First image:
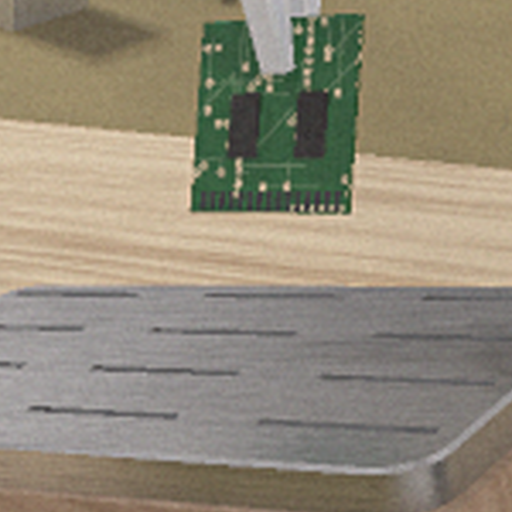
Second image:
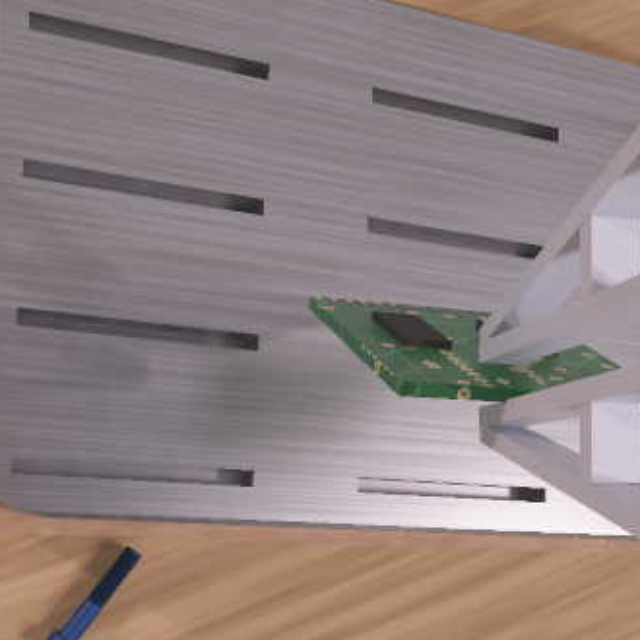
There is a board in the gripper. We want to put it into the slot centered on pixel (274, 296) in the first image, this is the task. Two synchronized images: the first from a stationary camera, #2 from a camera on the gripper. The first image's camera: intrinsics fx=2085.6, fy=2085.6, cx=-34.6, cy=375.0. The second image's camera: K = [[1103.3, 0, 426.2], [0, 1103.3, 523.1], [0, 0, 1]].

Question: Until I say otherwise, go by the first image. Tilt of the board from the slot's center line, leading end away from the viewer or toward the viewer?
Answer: Toward
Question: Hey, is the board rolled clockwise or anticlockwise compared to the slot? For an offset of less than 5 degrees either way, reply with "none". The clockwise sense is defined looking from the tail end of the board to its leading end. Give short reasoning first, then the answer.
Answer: Across its leading end, its midline runs from (192, 212) to (348, 214)
Matched to the slot, that would run from (194, 213) to (346, 214)
So it's rolled about 2° anticlockwise
So: none
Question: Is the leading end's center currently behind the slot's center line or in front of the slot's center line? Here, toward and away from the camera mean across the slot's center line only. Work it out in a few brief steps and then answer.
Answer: The first image: leading end at (268, 213), slot at (274, 296)
The second image: leading end at (427, 312), slot at (455, 490)
Let g be the gap along the axis, d the offset away from the first image's camera, and s the offset to the right in the first image
s ≈ 1.7 mm
In the first image it looks 15.0 mm out along the axis: 0.96 g + 0.3 d = 15.0
In the second image it looks -24.0 mm across the axis (down is positive): 0.88 d + 0.48 s = -24.0
Solving: g = 24.4 mm, d = -28.2 mm
So: In front
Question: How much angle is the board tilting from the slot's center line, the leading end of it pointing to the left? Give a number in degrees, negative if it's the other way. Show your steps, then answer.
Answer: Leading end at (268, 213)
20 mm back along its center line: (275, 104)
If it were straight, that would be at (248, 108)
The difference has a component of 28.0 px to the right
At about 5.58 px/mm, that's 28.0 / 5.58 = 5.0 mm
Its tail end leans asin(5.0 / 20) = 14° that way, so its leading end points to the left
So: 14
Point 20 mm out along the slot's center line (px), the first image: (256, 200)
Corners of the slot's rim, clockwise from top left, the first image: (201, 297), (207, 293), (351, 294), (345, 298)
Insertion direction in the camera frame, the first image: [0.22, 0.93, 0.30]
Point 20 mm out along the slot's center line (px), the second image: (517, 487)
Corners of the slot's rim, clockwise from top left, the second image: (358, 476), (546, 488), (545, 502), (357, 492)
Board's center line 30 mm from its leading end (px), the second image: (521, 380)
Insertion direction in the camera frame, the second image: [-0.42, 0.00, 0.91]
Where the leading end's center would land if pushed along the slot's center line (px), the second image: (360, 339)
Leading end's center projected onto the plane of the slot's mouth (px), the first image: (291, 338)
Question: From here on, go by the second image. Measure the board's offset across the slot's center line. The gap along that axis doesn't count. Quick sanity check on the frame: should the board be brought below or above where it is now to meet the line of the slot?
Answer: Below
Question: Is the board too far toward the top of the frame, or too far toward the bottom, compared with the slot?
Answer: Too far toward the top
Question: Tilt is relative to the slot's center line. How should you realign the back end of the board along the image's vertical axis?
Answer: Tilt it up
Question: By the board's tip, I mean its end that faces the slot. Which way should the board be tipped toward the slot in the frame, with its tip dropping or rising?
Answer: dropping
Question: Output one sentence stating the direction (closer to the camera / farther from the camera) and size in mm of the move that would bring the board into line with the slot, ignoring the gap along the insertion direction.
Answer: Move it 10.9 mm farther from the camera.
